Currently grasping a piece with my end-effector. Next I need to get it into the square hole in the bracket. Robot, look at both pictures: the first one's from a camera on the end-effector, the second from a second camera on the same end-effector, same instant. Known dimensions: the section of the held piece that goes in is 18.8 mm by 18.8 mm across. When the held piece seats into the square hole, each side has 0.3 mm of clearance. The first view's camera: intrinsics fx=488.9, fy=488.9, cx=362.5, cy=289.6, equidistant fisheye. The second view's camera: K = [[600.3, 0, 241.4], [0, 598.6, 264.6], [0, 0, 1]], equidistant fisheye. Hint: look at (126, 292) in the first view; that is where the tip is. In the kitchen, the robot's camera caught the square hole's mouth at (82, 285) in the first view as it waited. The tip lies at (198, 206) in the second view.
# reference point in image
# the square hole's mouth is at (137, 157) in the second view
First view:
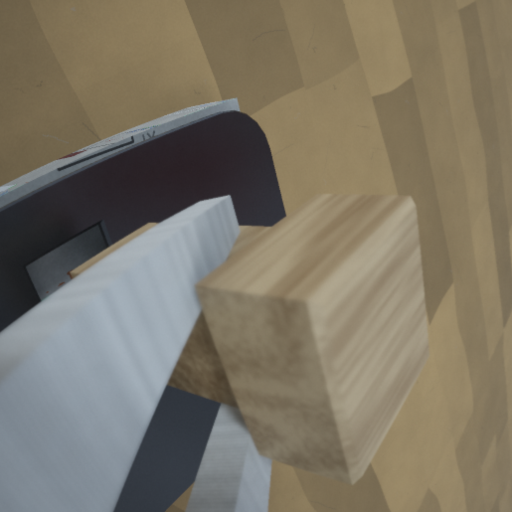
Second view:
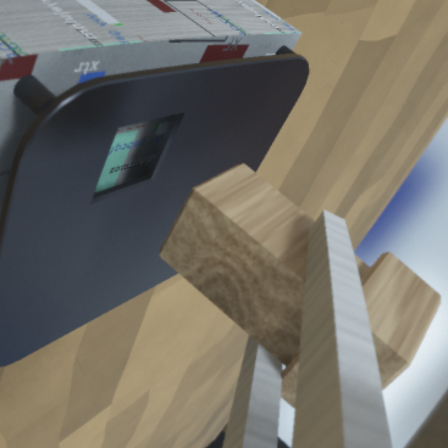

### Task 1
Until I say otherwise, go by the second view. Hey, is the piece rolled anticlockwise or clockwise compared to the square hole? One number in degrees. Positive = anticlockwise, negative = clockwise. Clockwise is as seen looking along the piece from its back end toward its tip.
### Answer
-0.3

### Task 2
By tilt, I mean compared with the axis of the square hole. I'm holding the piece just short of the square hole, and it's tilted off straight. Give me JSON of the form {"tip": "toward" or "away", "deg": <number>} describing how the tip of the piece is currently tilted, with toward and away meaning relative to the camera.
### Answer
{"tip": "toward", "deg": 5.1}
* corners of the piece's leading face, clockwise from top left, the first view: (73, 274), (143, 229), (171, 307), (110, 356)
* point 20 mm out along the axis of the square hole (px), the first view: (129, 299)
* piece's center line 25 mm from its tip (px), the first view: (225, 310)
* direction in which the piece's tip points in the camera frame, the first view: [-0.89, -0.10, 0.43]
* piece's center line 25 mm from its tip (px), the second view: (290, 283)
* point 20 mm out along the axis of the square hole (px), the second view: (200, 214)
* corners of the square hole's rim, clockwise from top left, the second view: (119, 129), (182, 115), (152, 180), (93, 201)
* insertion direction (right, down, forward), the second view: [-0.71, -0.66, 0.24]
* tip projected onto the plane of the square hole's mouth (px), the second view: (141, 153)
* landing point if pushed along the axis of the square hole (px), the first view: (83, 280)
